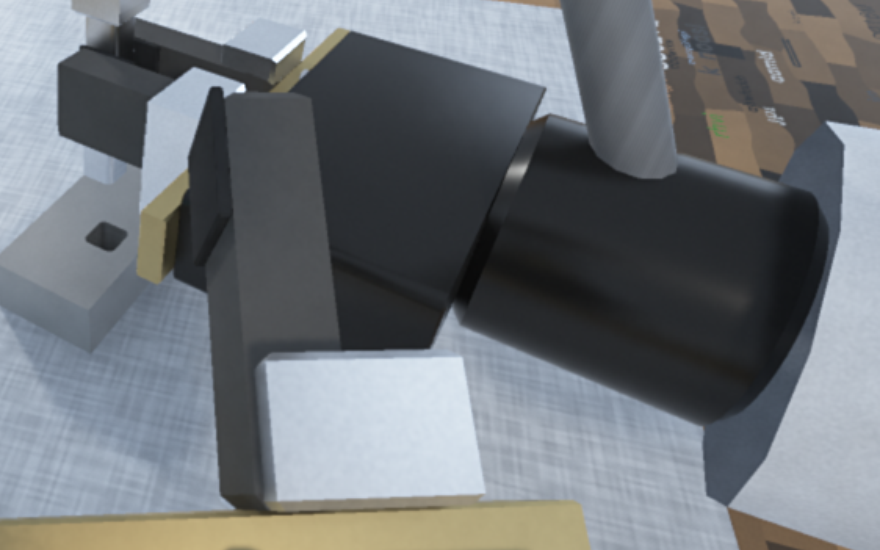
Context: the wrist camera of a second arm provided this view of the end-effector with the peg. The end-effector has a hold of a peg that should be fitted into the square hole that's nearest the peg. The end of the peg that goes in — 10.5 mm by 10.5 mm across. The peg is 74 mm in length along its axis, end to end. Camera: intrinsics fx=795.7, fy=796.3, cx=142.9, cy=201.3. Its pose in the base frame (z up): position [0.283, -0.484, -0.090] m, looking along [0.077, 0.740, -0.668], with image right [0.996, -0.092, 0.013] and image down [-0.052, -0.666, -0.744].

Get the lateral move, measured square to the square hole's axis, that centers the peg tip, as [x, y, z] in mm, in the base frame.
[-0.1, 0.2, 0.0]

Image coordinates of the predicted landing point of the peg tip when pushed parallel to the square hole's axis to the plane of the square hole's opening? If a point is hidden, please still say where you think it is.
(106, 236)

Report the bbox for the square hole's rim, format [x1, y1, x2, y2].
[82, 219, 130, 253]

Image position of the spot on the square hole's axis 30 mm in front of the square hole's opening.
(104, 164)

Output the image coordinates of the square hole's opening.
(106, 236)

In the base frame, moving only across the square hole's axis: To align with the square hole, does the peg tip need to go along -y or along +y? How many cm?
0.02 cm +y

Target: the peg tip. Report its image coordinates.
(105, 171)

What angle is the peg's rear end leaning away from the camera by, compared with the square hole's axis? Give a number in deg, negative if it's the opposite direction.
5

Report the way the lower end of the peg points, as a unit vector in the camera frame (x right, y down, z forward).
[-0.06, 0.80, 0.60]

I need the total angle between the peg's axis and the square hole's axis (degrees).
5
